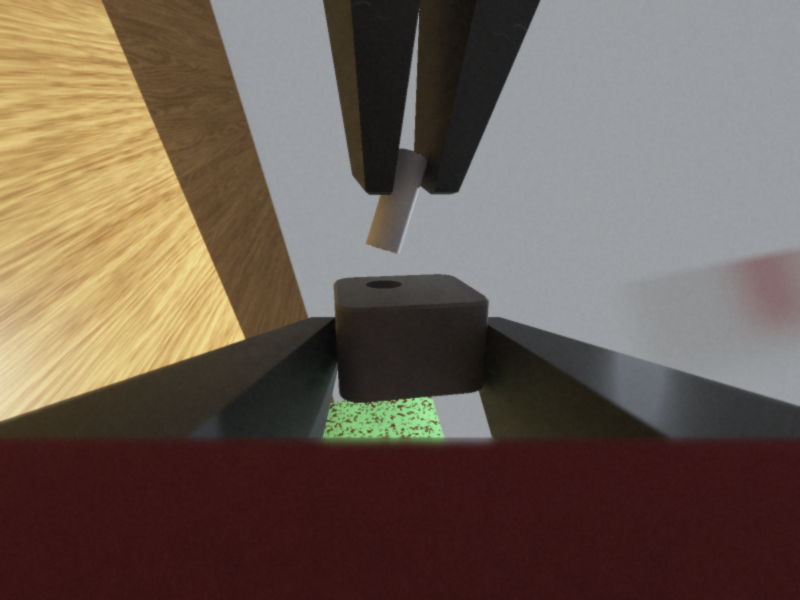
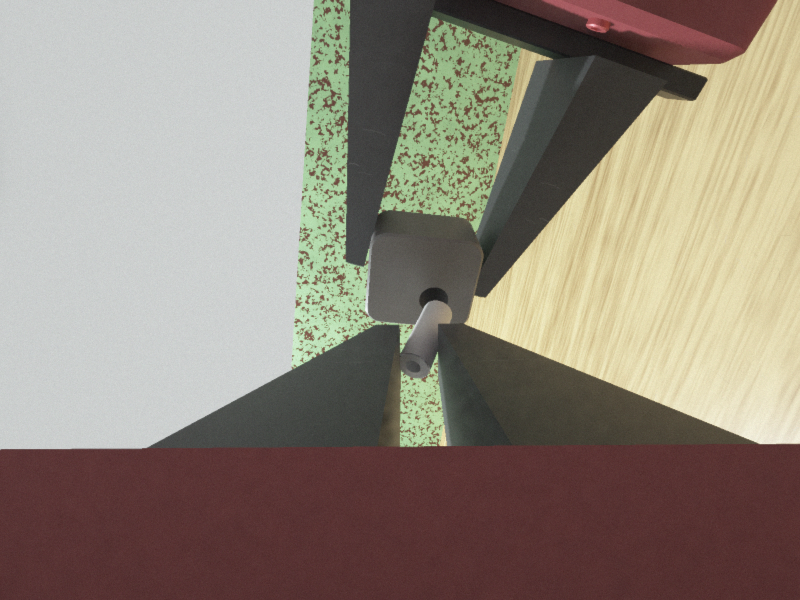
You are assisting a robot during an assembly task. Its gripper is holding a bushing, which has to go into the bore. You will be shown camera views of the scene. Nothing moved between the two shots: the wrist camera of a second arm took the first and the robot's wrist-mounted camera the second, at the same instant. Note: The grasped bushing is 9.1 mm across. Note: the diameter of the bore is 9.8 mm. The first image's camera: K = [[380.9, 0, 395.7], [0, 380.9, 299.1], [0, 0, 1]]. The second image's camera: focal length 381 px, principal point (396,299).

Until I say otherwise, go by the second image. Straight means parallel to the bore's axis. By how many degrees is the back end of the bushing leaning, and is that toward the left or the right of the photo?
20°, toward the left.
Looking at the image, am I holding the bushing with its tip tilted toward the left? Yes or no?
No
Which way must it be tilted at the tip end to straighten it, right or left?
left
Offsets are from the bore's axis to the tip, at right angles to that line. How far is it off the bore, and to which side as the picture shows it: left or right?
0.9 mm to the right
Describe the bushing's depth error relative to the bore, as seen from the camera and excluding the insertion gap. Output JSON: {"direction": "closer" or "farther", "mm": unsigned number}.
{"direction": "closer", "mm": 1.2}
